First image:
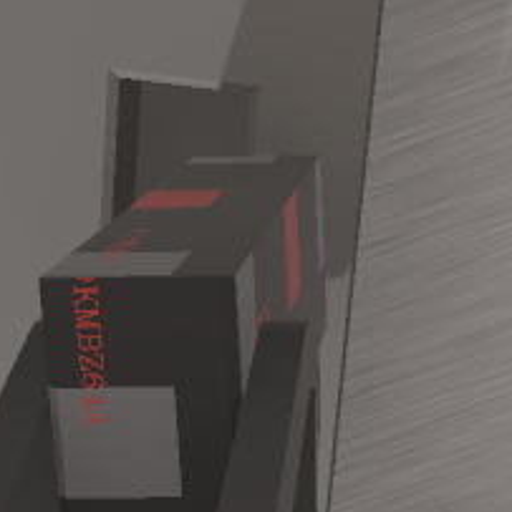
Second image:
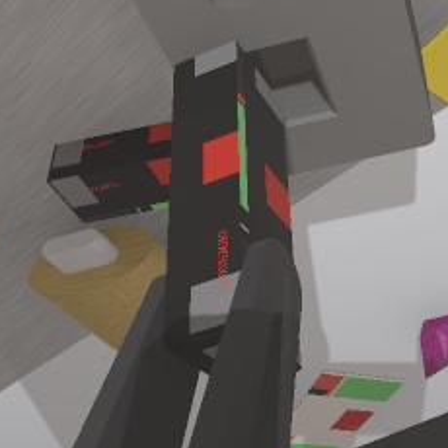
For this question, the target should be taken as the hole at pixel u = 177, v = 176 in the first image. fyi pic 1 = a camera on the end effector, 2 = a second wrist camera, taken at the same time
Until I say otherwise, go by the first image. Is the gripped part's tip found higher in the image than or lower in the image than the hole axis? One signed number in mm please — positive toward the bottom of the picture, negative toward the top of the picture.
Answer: 9.0

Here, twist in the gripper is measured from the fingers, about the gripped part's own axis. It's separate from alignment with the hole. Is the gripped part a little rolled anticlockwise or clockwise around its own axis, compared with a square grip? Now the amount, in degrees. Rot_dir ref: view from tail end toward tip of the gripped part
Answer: 0.5 deg anticlockwise

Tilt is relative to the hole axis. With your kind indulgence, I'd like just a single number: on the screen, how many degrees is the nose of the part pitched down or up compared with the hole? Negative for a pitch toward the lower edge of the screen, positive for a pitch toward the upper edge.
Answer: -1.9°

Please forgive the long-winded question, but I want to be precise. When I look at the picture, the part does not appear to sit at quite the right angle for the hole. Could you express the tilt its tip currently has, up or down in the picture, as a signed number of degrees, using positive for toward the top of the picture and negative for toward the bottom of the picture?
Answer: -1.9°

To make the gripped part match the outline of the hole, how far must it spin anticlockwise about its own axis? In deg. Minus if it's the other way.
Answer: -7.9

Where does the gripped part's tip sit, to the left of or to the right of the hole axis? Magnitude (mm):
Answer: 11.8 mm right

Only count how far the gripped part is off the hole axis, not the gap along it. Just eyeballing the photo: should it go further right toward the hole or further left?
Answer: It should go further left.

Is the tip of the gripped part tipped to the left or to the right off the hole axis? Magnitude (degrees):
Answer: 1.9 deg right

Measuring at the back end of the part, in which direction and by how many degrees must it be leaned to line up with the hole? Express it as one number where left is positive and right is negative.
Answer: -1.9°
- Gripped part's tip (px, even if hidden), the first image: (262, 241)
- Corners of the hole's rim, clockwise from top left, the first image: (117, 78), (249, 94), (234, 270), (107, 256)
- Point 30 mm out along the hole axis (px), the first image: (139, 222)
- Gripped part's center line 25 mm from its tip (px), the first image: (236, 280)
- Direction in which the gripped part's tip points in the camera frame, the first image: [-0.01, -0.28, 0.96]
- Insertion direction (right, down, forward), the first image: [-0.05, -0.31, 0.95]
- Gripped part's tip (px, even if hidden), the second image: (230, 84)
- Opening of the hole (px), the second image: (286, 87)
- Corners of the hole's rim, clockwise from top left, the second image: (236, 58), (304, 42), (332, 113), (271, 127)
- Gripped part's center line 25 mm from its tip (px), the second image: (232, 156)
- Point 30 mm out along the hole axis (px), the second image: (288, 171)
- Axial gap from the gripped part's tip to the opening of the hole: 2.4 mm
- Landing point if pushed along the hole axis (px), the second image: (230, 77)
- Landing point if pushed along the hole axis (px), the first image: (264, 238)
